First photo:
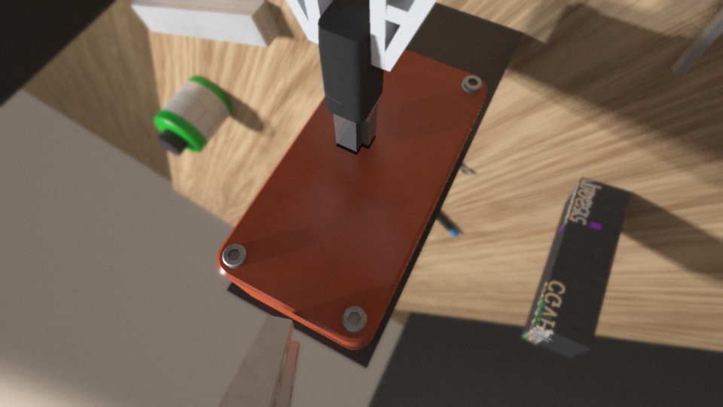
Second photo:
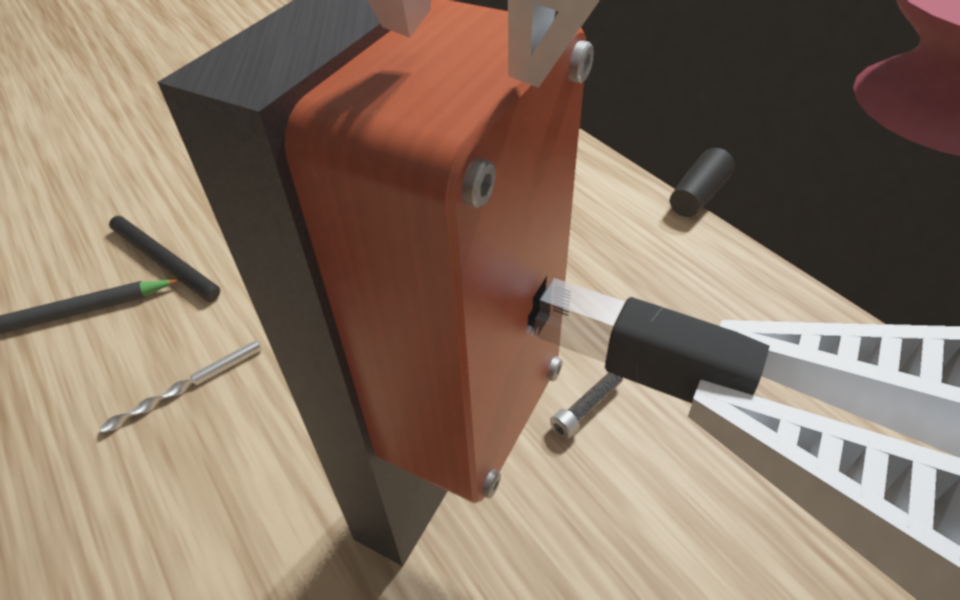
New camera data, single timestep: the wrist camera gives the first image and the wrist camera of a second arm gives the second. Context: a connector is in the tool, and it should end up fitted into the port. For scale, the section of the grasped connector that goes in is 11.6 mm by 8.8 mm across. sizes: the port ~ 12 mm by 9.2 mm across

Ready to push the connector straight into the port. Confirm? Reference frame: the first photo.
Yes. It's lined up and straight, so slide it straight in.
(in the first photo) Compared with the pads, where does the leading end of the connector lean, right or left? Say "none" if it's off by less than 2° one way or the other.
none
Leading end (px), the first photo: (355, 132)
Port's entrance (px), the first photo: (355, 135)
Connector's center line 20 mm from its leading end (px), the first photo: (354, 86)
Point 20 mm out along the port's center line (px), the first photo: (354, 90)
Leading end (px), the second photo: (545, 308)
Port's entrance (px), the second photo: (539, 306)
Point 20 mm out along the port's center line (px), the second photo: (634, 339)
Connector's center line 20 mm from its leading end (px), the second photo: (641, 342)
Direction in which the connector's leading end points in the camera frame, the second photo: [-0.88, -0.32, 0.34]
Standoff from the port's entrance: 1.4 mm
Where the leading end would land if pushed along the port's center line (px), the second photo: (539, 306)
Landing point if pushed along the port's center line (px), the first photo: (355, 135)
